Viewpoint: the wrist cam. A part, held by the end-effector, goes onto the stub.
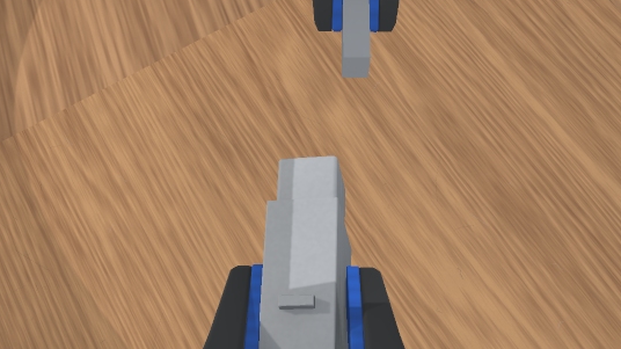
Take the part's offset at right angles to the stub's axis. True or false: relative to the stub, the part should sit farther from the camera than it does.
True
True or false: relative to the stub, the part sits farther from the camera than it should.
False
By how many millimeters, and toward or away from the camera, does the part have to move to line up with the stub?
5.7 mm away from the camera.
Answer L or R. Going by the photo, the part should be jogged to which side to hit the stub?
R
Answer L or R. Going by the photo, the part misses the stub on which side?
L
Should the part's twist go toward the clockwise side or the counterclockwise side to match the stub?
clockwise
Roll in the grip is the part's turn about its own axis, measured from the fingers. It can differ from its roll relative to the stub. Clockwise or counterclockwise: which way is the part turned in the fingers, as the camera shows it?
counterclockwise
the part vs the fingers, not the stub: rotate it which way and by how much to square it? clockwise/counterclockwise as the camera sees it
clockwise, 10°
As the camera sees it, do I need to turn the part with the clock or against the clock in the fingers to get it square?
with
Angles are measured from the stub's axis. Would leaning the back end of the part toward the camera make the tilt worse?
Yes
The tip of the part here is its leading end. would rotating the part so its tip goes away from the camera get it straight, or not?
no
